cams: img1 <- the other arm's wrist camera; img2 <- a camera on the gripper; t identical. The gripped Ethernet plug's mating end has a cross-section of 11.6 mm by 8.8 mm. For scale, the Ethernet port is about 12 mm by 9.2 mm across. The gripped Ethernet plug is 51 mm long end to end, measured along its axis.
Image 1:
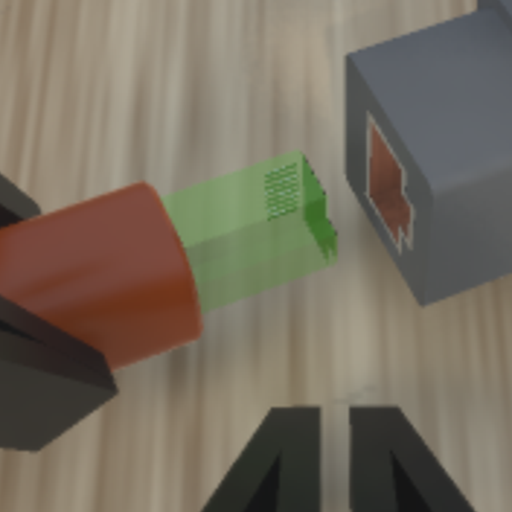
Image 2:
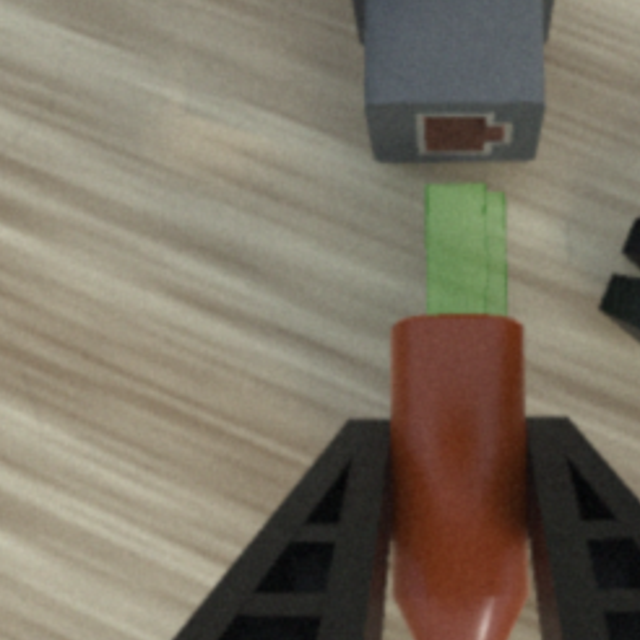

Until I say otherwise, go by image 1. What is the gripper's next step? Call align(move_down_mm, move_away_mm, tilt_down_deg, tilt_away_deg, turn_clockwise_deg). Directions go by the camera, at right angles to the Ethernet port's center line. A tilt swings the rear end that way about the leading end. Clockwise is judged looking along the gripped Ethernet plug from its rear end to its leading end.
align(0.0, 0.1, 0, 0, 0)
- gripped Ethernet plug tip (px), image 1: [315, 208]
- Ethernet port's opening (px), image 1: [385, 183]
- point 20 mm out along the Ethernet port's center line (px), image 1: [202, 249]
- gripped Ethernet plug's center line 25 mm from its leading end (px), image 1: [78, 293]
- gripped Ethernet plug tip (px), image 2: [455, 198]
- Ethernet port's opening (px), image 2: [454, 134]
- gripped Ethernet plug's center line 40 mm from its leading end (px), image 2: [459, 552]
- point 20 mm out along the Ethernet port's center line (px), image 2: [456, 302]
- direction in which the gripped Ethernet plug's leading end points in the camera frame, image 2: [-0.01, -0.98, 0.18]
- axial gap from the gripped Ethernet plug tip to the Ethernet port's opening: 8 mm
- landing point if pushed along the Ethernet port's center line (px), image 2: [455, 133]
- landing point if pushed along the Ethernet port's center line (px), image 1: [385, 183]
